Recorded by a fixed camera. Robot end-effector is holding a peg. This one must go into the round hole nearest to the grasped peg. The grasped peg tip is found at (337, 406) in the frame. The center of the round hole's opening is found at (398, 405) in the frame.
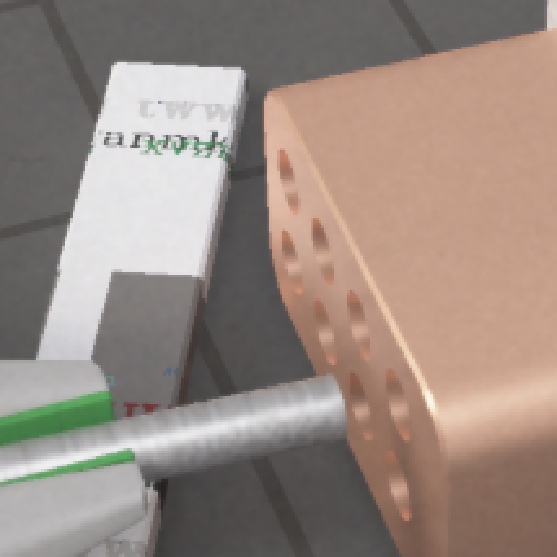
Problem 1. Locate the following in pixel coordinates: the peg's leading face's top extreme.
(330, 374)
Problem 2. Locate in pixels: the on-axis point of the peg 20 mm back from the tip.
(148, 447)
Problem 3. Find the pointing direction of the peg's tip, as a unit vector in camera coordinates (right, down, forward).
[0.94, -0.20, 0.28]
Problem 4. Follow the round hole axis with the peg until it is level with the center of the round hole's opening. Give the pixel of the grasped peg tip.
(391, 392)
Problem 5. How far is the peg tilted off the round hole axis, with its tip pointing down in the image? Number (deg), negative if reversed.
2
